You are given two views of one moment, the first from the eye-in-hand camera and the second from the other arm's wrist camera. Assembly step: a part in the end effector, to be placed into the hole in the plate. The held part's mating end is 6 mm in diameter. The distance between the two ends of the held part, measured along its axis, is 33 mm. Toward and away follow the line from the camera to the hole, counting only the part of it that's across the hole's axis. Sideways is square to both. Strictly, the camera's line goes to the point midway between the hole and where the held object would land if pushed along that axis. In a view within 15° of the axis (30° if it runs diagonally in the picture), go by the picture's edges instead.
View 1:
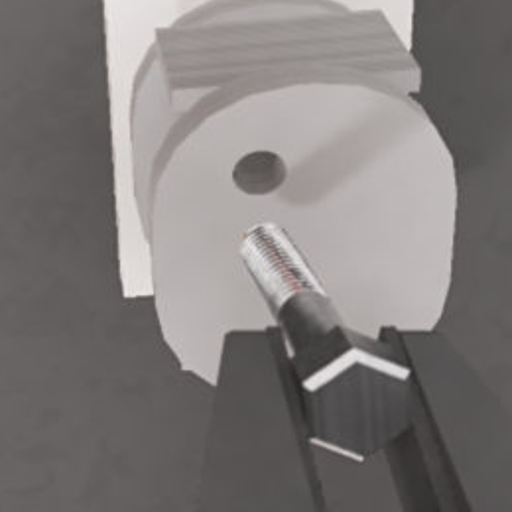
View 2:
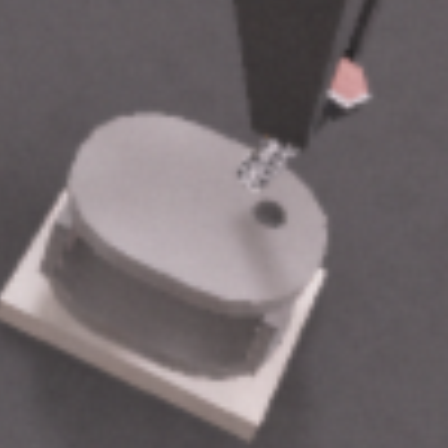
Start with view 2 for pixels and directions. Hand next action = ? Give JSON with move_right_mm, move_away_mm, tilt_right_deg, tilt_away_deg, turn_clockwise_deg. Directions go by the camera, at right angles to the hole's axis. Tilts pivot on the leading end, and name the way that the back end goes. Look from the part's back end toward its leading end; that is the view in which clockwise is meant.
{"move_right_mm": 5.8, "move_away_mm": -0.8, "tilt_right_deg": -14, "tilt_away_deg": 3, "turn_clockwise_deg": 0}
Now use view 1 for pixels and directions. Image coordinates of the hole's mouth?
[259, 173]
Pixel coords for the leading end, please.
[265, 245]
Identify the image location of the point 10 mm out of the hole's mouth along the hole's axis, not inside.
[279, 227]
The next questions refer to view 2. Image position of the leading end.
[250, 176]
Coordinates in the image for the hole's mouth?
[270, 213]
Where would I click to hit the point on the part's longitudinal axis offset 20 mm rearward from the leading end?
[306, 117]
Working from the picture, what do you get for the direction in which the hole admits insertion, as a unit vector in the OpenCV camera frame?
[-0.20, 0.69, 0.70]
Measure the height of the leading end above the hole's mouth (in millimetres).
6
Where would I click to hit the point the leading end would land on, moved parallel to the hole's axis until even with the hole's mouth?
[242, 197]
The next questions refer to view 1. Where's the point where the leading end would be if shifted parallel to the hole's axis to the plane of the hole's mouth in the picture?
[254, 213]
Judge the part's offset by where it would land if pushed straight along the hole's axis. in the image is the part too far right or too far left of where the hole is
too far left
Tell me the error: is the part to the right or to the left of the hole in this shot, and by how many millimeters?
To the left, 2 millimeters
